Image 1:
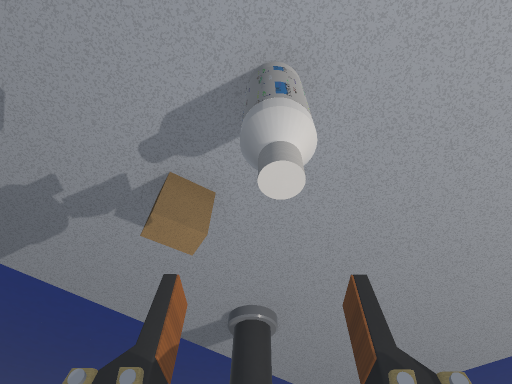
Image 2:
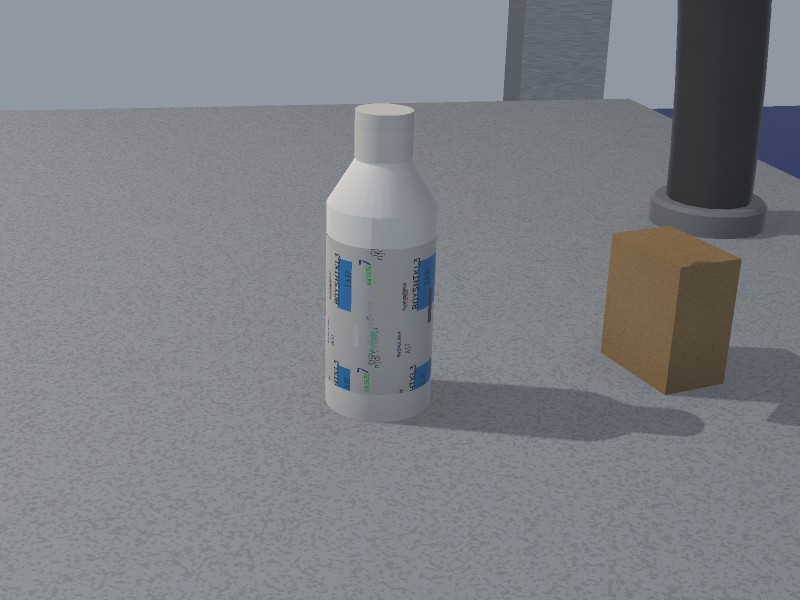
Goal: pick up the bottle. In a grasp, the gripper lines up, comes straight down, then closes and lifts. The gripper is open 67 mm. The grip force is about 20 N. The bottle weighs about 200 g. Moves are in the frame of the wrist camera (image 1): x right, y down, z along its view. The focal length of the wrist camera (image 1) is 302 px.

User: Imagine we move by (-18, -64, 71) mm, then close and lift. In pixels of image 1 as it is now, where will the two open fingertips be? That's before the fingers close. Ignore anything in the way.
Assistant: (181, 156) and (284, 155)

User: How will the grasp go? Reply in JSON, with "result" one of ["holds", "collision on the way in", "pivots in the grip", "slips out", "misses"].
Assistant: {"result": "collision on the way in"}

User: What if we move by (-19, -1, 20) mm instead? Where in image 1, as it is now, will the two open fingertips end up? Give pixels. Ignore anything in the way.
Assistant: (155, 273) and (294, 273)

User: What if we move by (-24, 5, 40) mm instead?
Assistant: (156, 276) and (279, 276)

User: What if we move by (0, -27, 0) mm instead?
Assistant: (183, 225) and (346, 224)

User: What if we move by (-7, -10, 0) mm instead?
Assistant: (167, 265) and (329, 265)
